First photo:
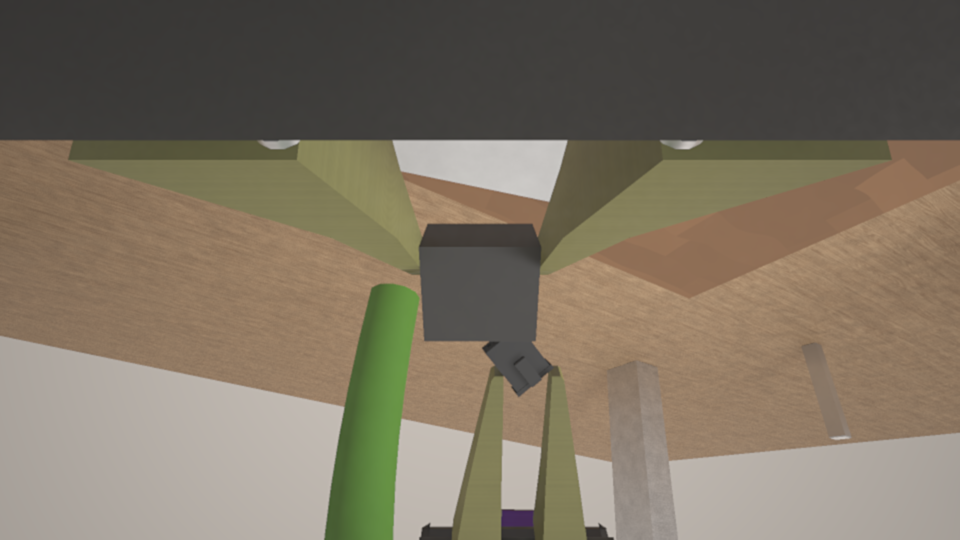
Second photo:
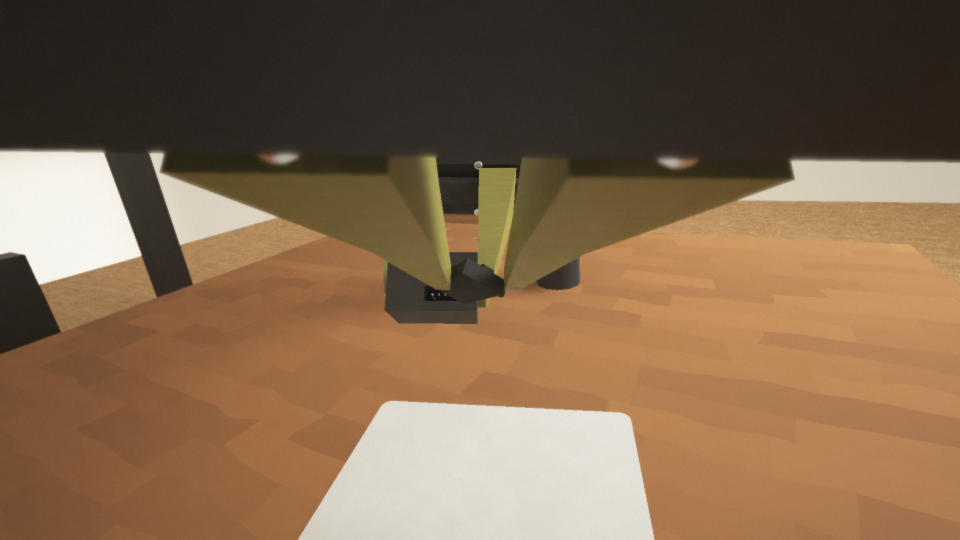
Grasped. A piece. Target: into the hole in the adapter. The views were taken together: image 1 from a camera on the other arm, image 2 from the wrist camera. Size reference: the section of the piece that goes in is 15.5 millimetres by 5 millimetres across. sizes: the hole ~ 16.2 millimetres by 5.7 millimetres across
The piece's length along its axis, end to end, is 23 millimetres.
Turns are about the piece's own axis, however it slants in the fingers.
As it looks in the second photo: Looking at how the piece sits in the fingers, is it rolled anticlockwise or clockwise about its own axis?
Clockwise
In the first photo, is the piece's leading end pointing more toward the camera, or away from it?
Toward
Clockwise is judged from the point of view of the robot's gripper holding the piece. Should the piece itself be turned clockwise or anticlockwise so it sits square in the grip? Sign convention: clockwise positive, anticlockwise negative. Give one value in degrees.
-20
